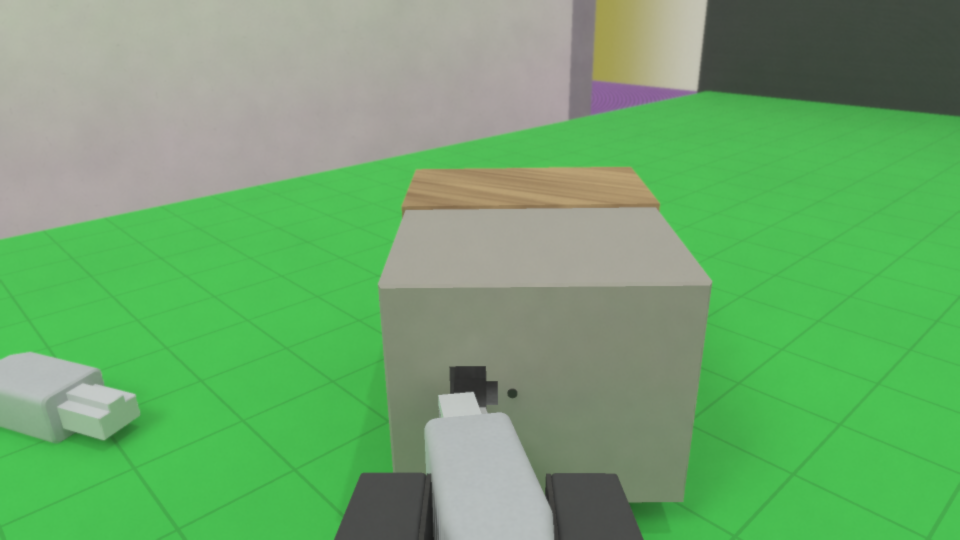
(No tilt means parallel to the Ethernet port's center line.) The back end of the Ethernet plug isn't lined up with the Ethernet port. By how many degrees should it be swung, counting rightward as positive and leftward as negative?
-10°
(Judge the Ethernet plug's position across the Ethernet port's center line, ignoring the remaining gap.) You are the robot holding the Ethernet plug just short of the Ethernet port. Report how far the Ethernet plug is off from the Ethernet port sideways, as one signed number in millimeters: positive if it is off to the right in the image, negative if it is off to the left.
-1.9 mm
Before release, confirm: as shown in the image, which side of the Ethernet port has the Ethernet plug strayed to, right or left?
Left
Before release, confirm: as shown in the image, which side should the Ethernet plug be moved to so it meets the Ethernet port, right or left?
Right
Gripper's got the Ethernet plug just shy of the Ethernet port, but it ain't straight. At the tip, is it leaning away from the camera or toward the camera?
Away
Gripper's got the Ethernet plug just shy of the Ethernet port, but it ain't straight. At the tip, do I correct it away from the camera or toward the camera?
Toward
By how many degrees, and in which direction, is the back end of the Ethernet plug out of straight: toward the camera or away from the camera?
9°, toward the camera
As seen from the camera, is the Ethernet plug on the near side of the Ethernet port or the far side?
far
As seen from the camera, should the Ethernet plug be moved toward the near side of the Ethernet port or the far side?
near
